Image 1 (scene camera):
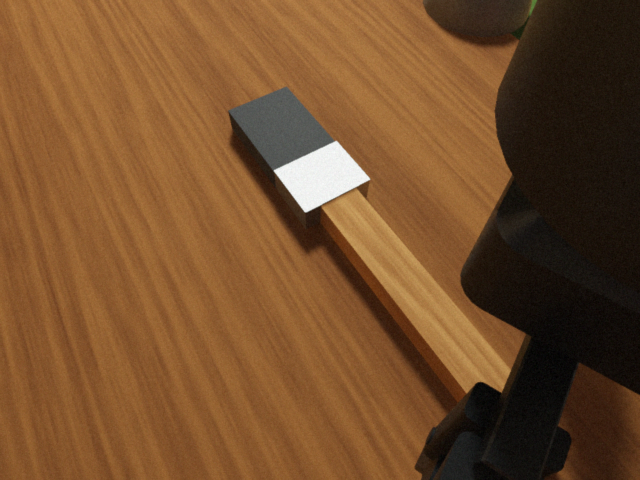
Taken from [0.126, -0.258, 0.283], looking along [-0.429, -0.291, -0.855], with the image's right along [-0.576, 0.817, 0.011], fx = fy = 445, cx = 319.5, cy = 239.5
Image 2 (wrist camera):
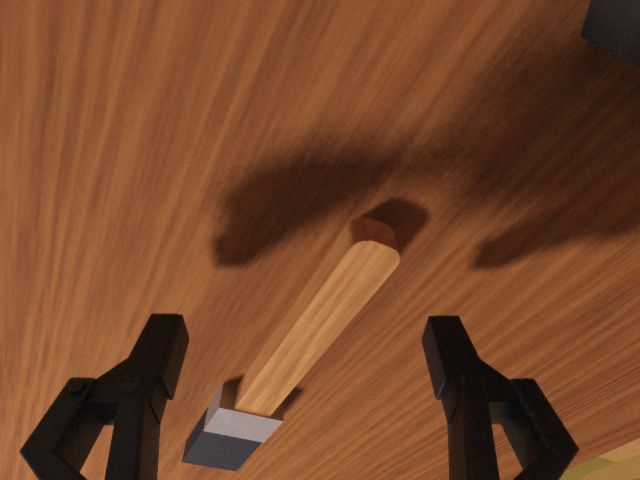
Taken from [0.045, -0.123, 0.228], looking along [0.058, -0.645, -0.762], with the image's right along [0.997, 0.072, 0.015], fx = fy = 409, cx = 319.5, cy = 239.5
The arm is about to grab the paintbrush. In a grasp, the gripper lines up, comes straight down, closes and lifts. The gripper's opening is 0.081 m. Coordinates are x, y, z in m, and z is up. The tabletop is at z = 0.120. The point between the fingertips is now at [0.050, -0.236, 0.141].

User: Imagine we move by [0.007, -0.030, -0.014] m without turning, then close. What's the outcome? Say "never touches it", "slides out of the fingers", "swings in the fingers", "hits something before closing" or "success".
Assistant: success
